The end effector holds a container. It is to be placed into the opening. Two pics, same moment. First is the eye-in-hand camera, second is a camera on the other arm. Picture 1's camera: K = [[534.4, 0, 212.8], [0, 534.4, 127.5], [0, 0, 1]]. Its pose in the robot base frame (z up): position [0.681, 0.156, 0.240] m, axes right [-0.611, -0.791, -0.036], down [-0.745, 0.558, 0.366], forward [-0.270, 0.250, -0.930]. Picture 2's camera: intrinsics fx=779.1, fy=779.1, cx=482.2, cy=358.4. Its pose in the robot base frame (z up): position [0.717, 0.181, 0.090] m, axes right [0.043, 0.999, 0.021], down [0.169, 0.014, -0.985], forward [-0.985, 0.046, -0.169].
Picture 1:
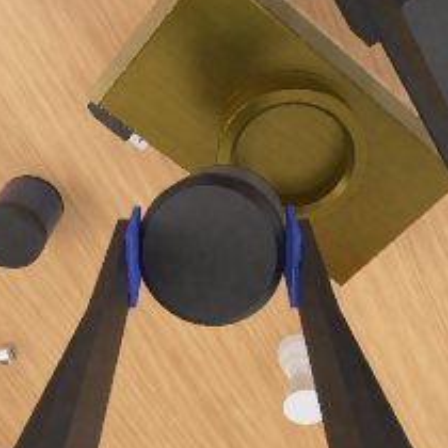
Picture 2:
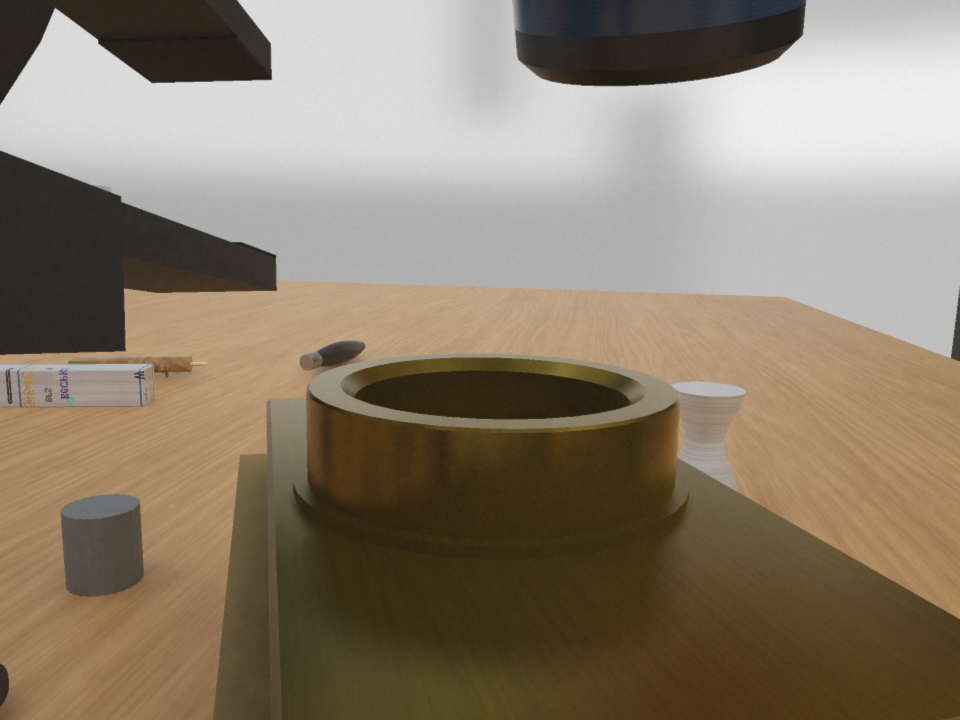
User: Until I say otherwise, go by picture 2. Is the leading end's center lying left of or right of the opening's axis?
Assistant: right
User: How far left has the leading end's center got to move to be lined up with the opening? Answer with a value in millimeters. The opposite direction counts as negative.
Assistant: 19.7
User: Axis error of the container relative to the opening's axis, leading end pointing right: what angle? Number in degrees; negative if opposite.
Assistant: 5
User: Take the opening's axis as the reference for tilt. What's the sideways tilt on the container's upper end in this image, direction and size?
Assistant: Left, 5°
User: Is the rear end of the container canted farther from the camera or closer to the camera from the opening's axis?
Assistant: closer
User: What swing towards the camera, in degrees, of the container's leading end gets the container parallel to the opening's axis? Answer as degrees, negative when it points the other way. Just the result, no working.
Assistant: 21
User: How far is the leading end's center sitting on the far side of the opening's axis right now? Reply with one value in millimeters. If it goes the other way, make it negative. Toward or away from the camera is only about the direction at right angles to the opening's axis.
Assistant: -11.8
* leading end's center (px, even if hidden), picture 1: x=225, y=222
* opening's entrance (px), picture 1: x=292, y=160
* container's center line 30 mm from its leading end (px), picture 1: x=212, y=246
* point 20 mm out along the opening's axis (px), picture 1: x=298, y=187
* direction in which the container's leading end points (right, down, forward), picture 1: [0.13, -0.01, 0.99]
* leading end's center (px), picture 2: x=654, y=59
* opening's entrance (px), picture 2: x=492, y=382
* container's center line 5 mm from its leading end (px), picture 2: x=654, y=14
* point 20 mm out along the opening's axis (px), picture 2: x=496, y=245
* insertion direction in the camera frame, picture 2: [-0.02, 0.99, 0.17]
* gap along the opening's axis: 43.0 mm
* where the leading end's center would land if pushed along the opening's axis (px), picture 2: x=635, y=406
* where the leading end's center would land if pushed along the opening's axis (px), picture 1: x=227, y=157
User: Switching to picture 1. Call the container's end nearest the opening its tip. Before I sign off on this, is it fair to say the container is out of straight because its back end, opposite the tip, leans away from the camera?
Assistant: No
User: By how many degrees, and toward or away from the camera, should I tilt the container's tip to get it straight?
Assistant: 21 degrees, toward the camera.
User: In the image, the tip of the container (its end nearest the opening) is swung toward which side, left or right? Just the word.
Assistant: right
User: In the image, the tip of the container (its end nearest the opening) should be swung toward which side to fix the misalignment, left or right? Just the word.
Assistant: left
